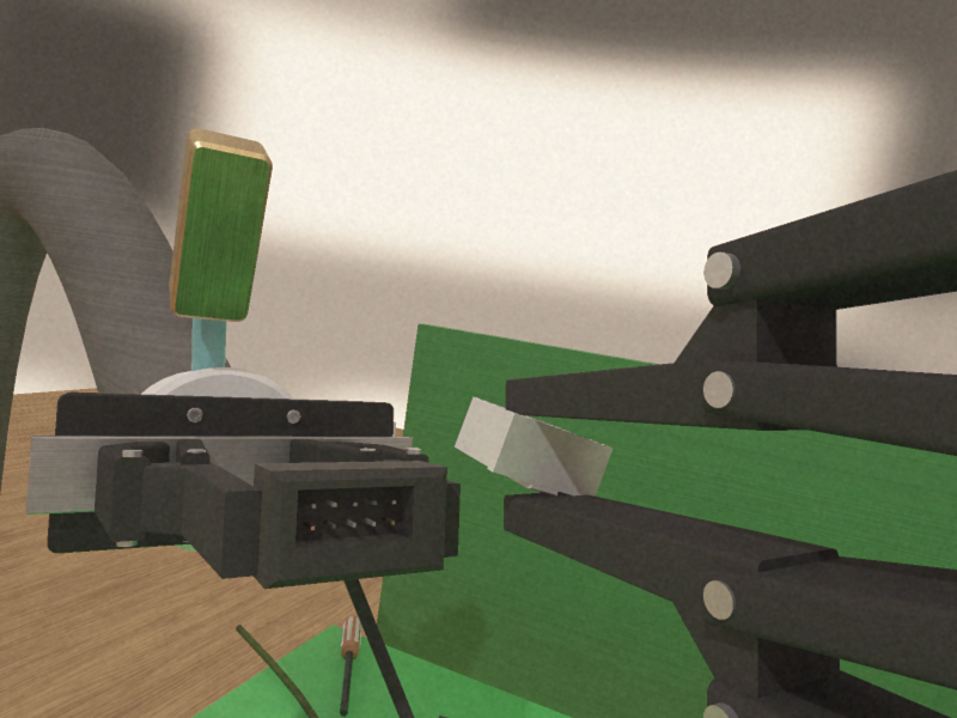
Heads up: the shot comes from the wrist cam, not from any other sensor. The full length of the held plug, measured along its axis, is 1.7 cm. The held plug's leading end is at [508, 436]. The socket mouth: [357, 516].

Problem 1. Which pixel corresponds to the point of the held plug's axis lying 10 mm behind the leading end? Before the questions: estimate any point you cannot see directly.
[534, 449]
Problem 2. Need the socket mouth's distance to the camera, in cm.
14.0 cm
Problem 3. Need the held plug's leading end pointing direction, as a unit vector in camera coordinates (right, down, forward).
[-0.48, -0.15, 0.86]
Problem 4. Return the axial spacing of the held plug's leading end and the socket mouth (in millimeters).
6.9 mm
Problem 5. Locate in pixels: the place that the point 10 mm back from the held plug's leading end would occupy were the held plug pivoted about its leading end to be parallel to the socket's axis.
[535, 439]
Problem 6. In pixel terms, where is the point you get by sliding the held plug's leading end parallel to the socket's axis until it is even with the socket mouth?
[492, 434]
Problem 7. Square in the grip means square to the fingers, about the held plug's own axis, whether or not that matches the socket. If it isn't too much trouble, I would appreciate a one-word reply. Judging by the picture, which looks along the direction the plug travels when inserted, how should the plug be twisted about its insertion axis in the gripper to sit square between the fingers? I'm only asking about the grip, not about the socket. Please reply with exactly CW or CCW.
CCW
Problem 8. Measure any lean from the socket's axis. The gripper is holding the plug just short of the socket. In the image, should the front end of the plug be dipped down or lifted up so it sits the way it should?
down
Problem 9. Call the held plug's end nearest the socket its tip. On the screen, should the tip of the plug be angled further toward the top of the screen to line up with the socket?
No
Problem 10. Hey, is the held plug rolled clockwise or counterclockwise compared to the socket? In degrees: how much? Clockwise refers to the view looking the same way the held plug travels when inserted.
clockwise, 15.2°
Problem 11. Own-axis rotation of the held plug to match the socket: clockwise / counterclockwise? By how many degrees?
counterclockwise, 15.2°
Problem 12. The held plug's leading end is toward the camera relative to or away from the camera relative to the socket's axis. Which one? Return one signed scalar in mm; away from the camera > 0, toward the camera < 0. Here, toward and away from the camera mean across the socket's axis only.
25.9
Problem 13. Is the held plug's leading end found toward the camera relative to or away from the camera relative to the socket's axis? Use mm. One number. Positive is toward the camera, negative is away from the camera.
-25.9
